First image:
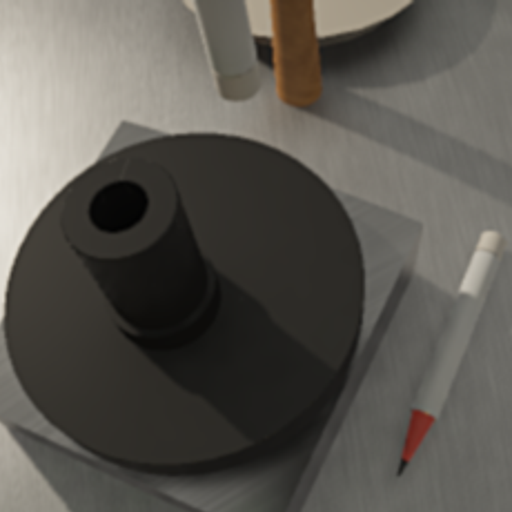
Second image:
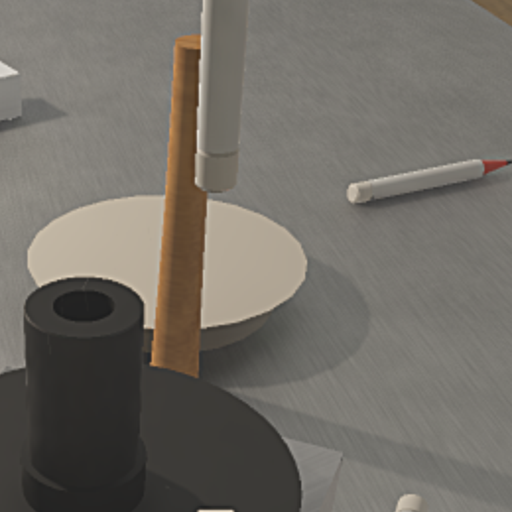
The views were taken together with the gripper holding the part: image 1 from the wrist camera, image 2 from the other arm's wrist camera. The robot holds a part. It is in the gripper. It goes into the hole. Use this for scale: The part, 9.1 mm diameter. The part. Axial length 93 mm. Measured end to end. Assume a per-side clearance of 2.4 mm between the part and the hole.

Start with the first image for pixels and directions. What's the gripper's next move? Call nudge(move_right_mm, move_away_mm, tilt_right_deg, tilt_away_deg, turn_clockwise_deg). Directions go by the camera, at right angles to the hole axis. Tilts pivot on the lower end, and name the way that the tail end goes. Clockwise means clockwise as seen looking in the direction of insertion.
nudge(-32.1, -3.9, 1, -1, 0)
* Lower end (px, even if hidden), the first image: [239, 88]
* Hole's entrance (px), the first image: [118, 206]
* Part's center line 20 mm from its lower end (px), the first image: [224, 21]
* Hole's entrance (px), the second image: [83, 305]
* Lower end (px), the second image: [215, 186]
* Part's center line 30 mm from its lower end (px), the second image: [223, 45]
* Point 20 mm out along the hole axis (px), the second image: [84, 223]
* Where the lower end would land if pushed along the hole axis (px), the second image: [208, 273]
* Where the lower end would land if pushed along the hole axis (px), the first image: [250, 146]
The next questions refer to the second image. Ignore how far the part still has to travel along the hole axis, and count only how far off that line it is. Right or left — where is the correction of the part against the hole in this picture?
Left
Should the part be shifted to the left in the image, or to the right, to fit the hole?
It should be shifted to the left.
